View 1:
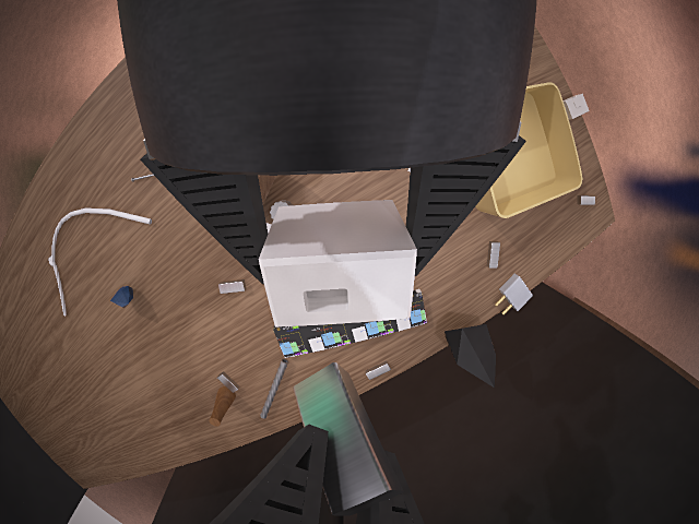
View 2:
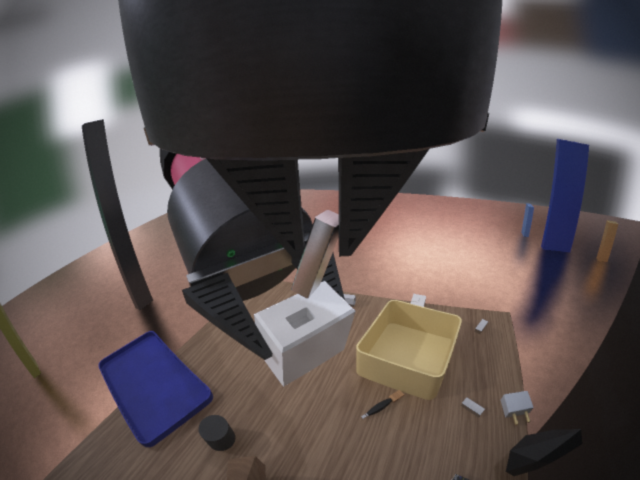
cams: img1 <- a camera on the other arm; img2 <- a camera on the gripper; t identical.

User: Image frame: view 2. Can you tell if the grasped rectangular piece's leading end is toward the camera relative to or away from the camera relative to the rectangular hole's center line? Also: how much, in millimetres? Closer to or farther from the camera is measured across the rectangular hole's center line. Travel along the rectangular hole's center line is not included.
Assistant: 3.8 mm toward
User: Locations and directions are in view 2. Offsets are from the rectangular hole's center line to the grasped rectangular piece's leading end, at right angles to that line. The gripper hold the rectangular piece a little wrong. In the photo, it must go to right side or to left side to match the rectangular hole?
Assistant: Left side
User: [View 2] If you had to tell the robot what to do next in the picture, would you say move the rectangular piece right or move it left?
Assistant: I'd say move it left.
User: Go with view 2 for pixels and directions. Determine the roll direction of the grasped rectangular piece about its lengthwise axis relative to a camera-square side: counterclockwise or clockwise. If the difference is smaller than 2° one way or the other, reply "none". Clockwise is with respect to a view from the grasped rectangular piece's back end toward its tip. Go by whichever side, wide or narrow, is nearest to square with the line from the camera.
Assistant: clockwise
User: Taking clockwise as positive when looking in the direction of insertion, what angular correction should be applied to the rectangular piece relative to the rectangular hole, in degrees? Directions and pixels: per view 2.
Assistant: 27°
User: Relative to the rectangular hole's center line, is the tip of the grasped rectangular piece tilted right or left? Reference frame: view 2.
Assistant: left
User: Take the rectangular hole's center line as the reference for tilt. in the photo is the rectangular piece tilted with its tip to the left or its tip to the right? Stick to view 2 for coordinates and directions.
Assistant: left
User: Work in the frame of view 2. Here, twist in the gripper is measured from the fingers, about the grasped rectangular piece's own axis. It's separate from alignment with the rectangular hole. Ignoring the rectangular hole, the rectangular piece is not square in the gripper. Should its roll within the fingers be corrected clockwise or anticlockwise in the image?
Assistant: Anticlockwise
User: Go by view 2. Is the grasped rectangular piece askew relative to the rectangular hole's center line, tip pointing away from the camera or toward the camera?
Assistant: toward
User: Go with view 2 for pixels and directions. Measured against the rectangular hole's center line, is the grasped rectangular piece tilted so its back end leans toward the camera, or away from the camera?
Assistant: away
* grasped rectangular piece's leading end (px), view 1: x=321, y=381
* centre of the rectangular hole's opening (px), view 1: x=326, y=300
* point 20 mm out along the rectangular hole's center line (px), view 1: x=325, y=353
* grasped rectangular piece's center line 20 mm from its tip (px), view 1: x=349, y=455
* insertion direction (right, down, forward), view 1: [-0.06, -0.53, 0.84]
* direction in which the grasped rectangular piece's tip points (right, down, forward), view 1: [-0.32, -0.50, 0.80]
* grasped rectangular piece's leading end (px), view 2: x=305, y=287
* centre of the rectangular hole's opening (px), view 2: x=300, y=317
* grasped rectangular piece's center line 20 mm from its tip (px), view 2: x=321, y=244
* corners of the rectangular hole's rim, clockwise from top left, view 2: x=284, y=317, x=306, y=306, x=316, y=317, x=294, y=329
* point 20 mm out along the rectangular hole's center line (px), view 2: x=302, y=289
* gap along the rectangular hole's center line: 25.4 mm
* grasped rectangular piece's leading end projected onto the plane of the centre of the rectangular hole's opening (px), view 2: x=302, y=324
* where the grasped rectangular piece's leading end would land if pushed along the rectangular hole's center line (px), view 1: x=322, y=311
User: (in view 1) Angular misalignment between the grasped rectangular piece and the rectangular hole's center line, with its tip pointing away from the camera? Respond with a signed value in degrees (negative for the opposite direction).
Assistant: 1
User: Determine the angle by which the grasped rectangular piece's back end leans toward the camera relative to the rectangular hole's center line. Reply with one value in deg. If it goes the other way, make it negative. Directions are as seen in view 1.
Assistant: 1
